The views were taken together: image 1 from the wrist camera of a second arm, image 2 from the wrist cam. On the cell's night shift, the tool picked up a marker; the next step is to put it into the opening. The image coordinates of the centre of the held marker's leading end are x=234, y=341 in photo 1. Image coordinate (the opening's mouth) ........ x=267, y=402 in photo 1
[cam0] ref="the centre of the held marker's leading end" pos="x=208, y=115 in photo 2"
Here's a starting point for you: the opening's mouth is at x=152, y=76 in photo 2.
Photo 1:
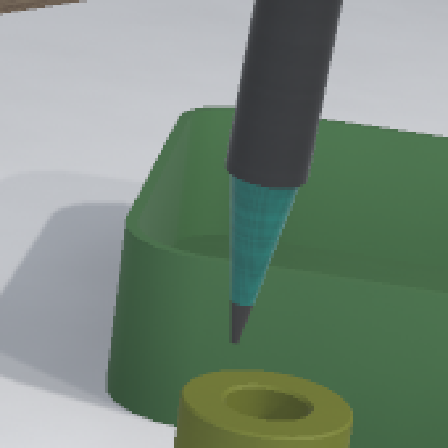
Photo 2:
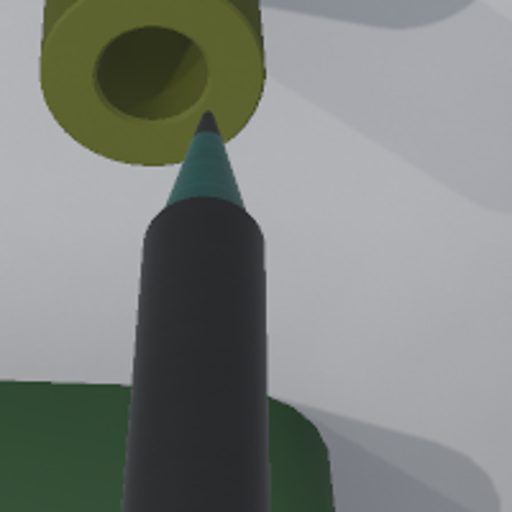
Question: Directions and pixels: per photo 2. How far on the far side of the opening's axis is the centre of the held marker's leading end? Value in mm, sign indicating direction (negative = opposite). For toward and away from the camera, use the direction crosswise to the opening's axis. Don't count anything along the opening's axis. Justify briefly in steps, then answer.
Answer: Photo 2: leading end at x=208, y=115, opening at x=152, y=76
Photo 1: leading end at x=234, y=341, opening at x=267, y=402
Let g be the gap along the axis, d the offset away from photo 2's camera, and s the offset to the right in photo 2
s ≈ 6.1 mm
In photo 2 it looks 4.4 mm out along the axis: 0.55 g + 0.83 d - 0.02 s = 4.4
In photo 1 it looks 8.1 mm out along the axis: 0.93 g + 0.37 d - 0.02 s = 8.1
Solving: g = 9.1 mm, d = -0.6 mm
Answer: -0.6
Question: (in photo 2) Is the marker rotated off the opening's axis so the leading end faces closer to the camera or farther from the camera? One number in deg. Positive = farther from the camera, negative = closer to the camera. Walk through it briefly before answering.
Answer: If it were straight, the marker would be seen about 35° from end-on
It's seen about 29° from end-on
Its tail end leans 35 - 29 = 6° closer to the camera, so its leading end points farther from the camera
Answer: 6
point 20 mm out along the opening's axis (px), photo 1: x=285, y=275
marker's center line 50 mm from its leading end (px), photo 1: x=294, y=24
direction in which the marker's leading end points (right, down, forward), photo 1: [-0.17, 0.93, 0.33]
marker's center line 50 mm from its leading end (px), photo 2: x=199, y=385
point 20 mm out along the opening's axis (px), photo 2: x=154, y=179
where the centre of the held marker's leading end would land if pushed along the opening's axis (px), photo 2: x=205, y=70
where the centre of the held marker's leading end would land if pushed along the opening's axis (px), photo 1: x=226, y=398
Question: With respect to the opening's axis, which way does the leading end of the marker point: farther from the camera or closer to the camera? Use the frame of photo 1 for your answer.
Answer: farther
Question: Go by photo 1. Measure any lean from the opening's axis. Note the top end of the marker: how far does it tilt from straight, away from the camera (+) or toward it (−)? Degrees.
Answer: -6°
